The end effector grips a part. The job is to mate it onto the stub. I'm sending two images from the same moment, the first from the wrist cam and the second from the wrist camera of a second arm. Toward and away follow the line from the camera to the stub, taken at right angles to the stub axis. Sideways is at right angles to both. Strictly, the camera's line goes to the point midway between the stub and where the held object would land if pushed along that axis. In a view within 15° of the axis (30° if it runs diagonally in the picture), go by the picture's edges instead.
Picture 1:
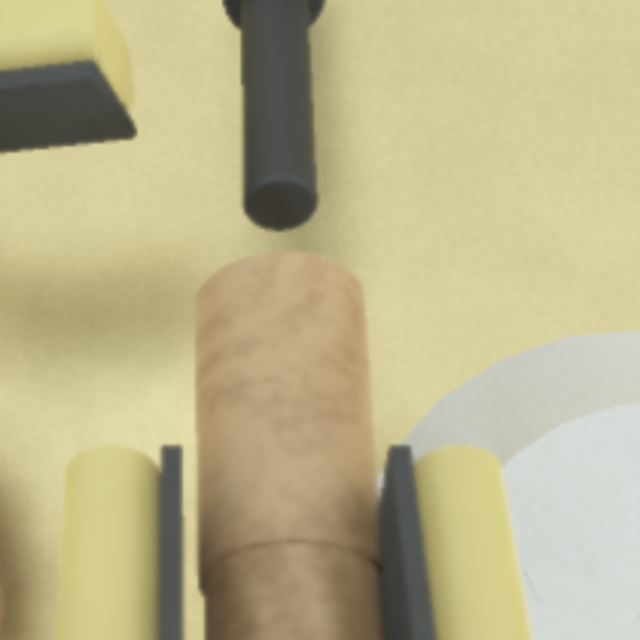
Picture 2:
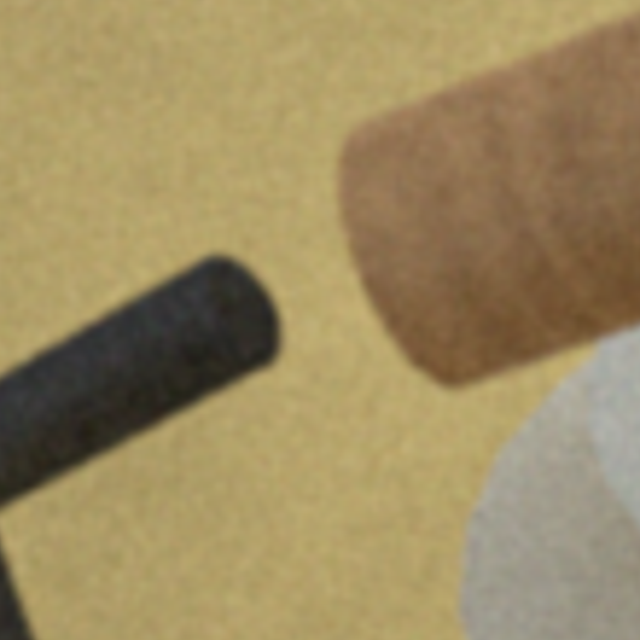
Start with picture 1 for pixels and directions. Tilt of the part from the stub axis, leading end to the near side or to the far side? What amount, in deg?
Near side, 8.8°
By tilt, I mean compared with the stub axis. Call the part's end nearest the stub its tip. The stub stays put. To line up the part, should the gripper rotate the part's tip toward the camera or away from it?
Rotate the tip 8.8° away from the camera.
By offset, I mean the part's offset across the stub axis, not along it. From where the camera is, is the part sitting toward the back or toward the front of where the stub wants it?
back
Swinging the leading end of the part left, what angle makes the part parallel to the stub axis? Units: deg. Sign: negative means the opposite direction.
-0.6
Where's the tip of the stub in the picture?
(280, 206)
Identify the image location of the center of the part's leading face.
(279, 301)
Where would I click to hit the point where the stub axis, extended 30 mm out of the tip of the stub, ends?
(288, 505)
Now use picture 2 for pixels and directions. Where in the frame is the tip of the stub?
(245, 307)
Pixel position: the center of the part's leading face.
(410, 257)
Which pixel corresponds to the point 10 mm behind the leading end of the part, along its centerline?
(600, 186)
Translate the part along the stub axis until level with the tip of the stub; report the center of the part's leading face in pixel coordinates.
(268, 334)
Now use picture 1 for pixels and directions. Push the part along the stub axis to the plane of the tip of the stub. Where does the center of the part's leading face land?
(277, 223)
